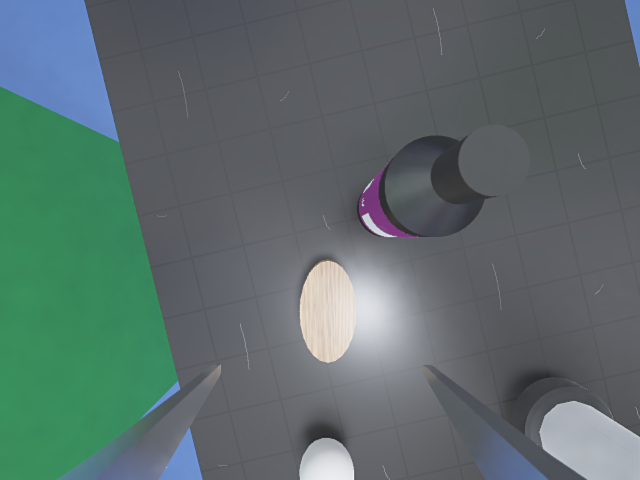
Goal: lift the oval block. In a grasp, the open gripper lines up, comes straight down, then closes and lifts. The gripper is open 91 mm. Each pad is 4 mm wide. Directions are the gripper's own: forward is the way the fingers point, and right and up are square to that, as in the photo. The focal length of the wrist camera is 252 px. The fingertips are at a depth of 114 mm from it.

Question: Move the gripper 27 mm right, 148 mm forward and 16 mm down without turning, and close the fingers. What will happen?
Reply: A finger hits the oval block on the way in.
